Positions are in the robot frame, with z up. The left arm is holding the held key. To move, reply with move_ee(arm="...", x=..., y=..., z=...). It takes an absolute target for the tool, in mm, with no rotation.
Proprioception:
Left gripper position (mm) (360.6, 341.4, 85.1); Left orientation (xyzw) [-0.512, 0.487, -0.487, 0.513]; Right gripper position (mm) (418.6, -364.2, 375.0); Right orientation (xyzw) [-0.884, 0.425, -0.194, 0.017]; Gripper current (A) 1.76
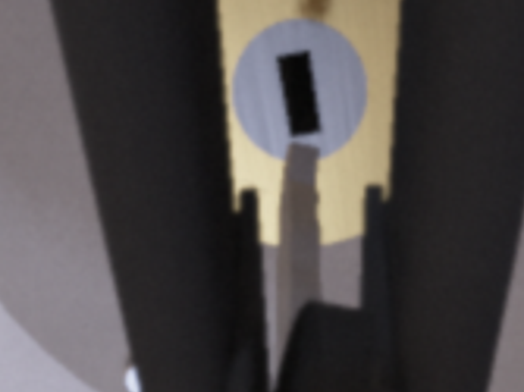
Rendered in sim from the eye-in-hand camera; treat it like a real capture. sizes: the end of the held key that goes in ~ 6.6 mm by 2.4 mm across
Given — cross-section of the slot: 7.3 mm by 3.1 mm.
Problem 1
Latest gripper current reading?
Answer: 1.76 A

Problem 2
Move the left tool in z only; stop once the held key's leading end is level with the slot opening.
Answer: move_ee(arm="left", x=360.6, y=341.4, z=75.0)
